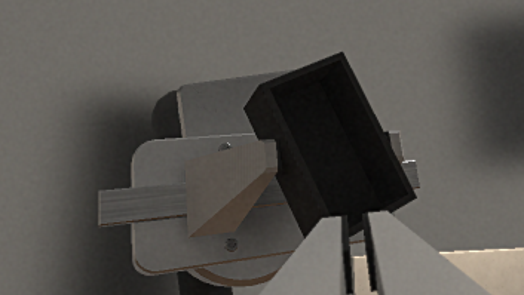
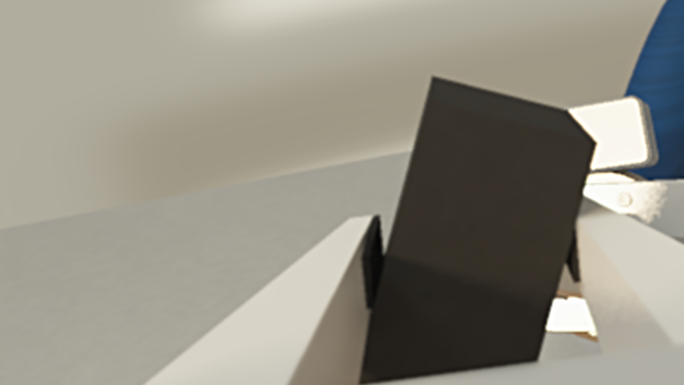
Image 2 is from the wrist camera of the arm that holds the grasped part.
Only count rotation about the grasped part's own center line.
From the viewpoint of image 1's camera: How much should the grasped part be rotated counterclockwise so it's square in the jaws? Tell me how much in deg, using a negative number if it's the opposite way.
-20
